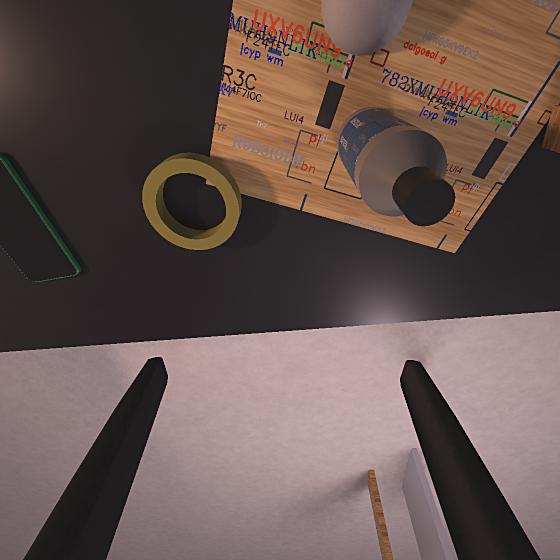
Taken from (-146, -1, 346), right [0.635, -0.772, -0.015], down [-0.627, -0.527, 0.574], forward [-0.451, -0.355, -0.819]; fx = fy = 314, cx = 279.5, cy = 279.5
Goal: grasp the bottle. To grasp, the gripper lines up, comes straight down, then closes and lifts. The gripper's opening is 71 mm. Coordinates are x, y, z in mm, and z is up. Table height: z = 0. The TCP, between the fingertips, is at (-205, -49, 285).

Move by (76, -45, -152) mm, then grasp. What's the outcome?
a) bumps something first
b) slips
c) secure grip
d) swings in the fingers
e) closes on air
b
